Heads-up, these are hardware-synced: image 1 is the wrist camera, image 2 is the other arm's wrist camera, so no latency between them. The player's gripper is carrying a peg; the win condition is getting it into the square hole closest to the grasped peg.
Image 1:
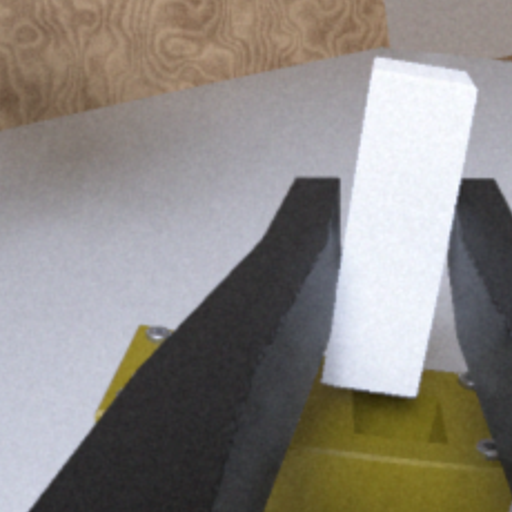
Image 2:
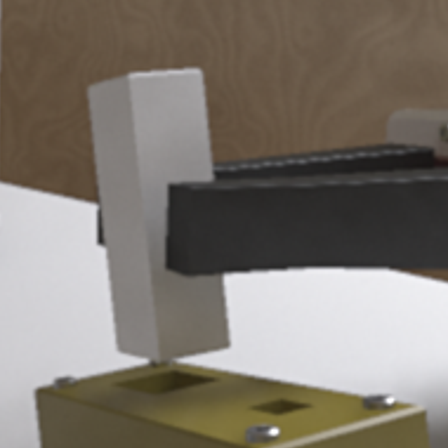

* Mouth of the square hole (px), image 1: x=398, y=414
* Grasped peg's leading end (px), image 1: x=369, y=370
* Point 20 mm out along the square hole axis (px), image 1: x=417, y=325
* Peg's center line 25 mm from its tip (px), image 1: x=391, y=252
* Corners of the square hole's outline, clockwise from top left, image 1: x=352, y=386, x=439, y=397, x=448, y=444, x=353, y=433
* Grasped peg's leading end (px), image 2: x=172, y=350
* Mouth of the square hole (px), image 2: x=164, y=381
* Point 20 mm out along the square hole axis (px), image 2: x=154, y=293
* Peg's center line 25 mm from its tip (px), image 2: x=160, y=236
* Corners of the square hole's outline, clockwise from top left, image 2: x=108, y=384, x=173, y=369, x=223, y=379, x=154, y=395
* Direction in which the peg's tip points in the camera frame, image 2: [0.11, 0.99, 0.03]
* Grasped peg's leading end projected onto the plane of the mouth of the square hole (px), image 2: x=177, y=387
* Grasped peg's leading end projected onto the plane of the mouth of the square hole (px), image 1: x=362, y=405

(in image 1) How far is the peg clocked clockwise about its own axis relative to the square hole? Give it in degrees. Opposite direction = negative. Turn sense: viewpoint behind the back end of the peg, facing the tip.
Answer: 3.1

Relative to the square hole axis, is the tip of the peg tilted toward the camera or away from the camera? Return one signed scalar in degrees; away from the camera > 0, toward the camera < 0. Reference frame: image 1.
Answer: -0.1

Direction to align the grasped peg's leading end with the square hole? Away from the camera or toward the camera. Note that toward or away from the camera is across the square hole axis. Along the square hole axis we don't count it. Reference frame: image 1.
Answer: Toward

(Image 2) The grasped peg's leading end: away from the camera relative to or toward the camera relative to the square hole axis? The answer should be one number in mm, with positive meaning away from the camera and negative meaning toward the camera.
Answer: -7.0

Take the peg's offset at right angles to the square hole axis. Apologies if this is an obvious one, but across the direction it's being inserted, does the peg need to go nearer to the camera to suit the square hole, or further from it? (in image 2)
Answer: further
